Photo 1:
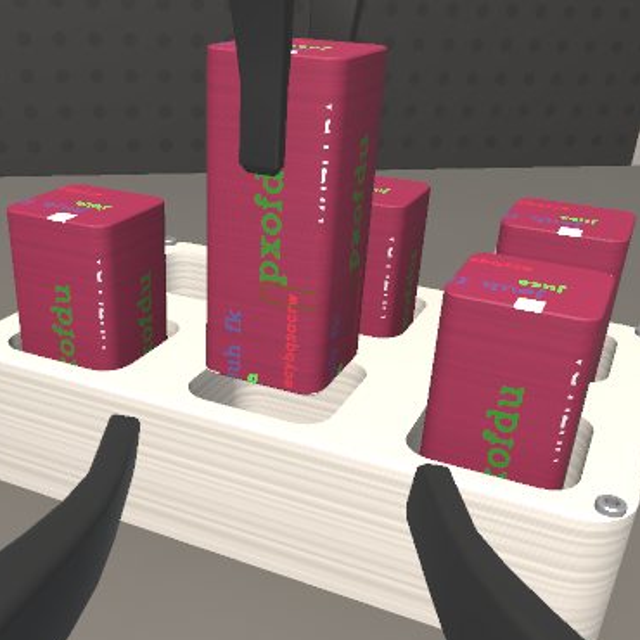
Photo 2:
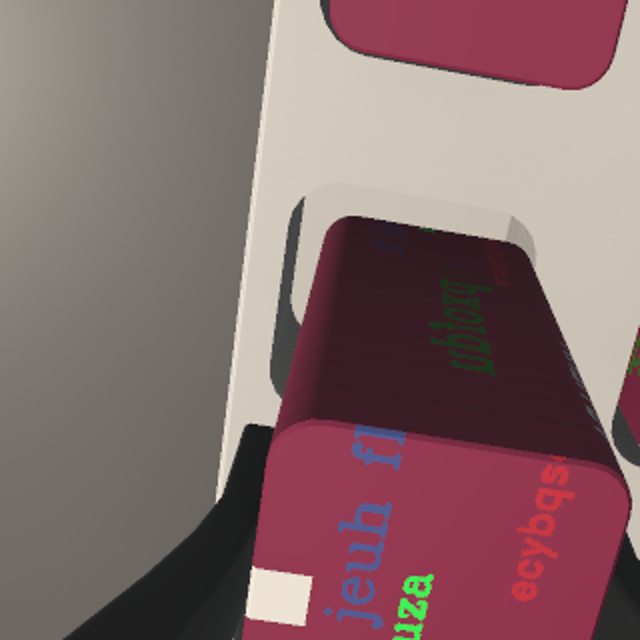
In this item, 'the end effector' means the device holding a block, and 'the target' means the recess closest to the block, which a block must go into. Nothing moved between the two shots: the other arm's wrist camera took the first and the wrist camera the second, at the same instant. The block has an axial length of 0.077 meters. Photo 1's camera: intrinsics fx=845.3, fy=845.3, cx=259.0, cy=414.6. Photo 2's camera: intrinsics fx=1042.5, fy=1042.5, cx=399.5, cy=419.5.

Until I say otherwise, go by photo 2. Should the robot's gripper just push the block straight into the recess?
Yes. It's lined up and straight, so guide it straight in.
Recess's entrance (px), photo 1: [279, 379]
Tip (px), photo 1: [283, 360]
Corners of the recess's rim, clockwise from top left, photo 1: [176, 392], [245, 337], [374, 366], [320, 430]
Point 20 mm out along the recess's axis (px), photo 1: [282, 309]
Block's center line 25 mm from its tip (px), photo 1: [287, 270]
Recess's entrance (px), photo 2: [400, 317]
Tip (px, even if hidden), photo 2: [414, 327]
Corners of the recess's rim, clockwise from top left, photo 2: [295, 174], [547, 218], [494, 444], [263, 408]
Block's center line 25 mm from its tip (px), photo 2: [417, 386]
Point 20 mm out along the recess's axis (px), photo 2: [400, 360]
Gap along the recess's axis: 5 mm
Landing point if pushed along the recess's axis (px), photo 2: [414, 318]
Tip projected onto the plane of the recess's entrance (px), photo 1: [282, 375]
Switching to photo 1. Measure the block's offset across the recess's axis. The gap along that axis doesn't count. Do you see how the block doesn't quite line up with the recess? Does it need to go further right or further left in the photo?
It needs to go further left.
